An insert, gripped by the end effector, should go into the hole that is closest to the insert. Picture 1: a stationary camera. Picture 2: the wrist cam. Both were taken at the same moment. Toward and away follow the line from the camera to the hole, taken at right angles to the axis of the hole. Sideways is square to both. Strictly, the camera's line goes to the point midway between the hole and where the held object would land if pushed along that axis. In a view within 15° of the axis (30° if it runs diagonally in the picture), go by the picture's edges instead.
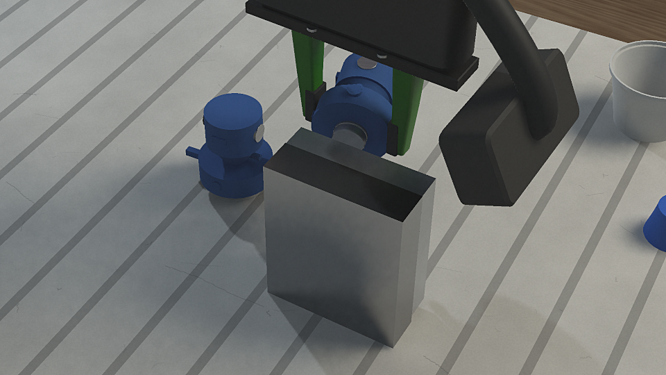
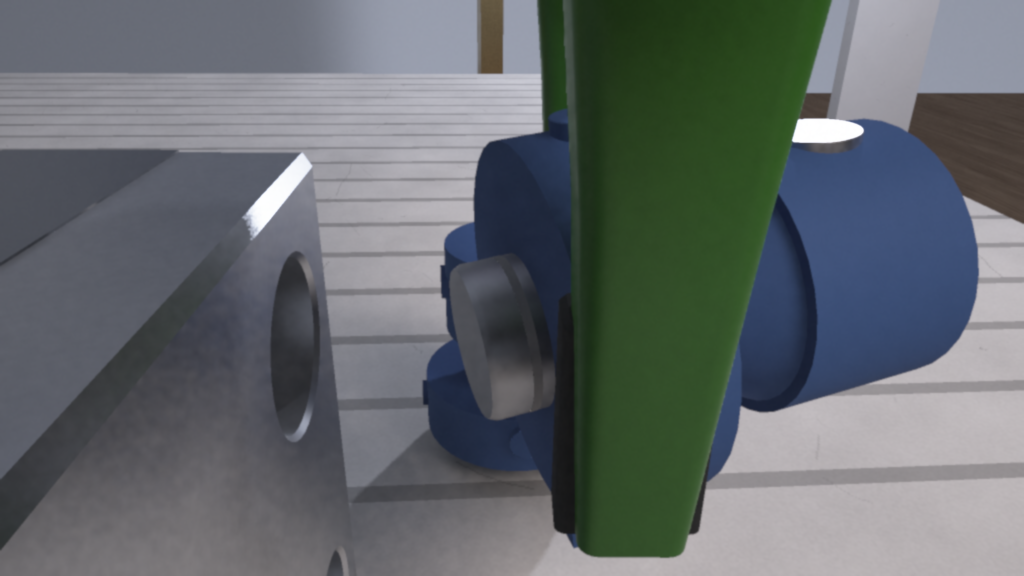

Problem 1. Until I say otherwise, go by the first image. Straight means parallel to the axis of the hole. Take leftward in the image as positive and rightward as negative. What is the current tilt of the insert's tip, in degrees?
-16.5°
